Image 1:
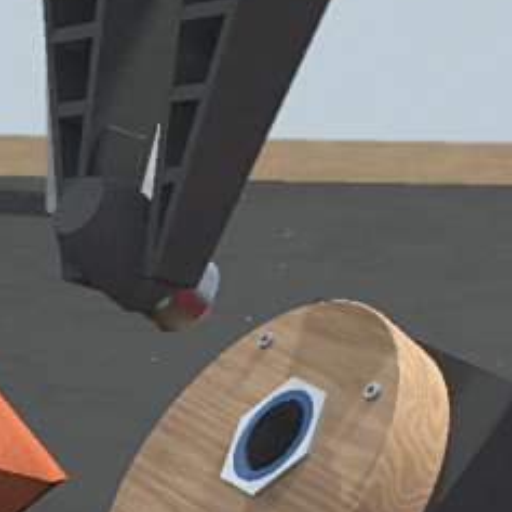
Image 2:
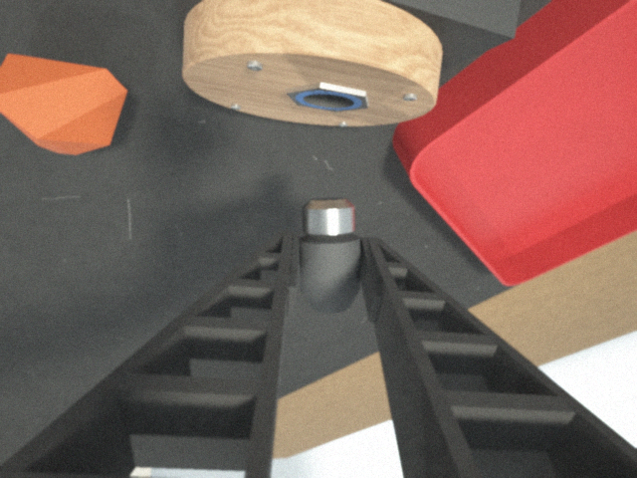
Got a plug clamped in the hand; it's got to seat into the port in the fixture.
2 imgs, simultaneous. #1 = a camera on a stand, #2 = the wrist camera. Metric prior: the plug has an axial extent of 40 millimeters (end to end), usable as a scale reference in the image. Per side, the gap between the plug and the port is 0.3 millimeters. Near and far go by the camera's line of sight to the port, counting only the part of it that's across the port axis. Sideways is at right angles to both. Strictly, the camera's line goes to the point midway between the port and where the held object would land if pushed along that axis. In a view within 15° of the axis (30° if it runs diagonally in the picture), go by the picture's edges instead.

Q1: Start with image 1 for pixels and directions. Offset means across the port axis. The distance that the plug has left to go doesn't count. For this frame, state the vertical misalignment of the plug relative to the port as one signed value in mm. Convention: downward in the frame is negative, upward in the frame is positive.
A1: +11.8 mm
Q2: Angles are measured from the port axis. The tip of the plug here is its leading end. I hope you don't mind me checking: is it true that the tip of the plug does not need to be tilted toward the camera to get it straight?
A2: No
